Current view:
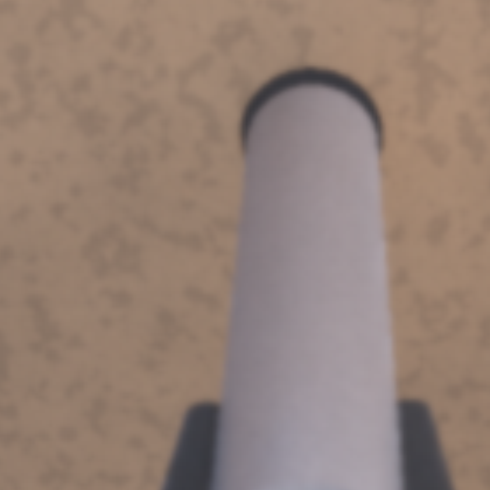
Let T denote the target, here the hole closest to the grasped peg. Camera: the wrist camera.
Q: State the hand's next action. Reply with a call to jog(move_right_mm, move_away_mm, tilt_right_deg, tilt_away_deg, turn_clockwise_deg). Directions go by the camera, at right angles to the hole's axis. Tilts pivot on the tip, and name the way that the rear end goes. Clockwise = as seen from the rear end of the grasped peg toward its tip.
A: jog(-0.1, 0.0, 0, 0, 0)
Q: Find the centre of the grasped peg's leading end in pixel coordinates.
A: (311, 147)
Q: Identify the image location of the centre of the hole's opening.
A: (311, 137)
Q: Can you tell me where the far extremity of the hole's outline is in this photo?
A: (310, 204)
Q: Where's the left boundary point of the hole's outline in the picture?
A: (238, 136)
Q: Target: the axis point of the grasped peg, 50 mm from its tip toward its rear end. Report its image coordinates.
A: (308, 431)
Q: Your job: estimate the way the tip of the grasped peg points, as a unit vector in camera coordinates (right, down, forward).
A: [0.00, -0.50, 0.86]
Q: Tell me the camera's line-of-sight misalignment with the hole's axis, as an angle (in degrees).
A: 21 degrees
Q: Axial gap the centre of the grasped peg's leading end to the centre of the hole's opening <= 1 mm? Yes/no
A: no
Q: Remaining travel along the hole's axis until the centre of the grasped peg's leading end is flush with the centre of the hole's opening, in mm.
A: 3 mm
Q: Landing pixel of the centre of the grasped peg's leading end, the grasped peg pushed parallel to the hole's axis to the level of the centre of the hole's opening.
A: (312, 137)
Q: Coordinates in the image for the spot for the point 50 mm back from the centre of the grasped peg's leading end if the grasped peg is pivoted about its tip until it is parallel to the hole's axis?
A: (308, 431)
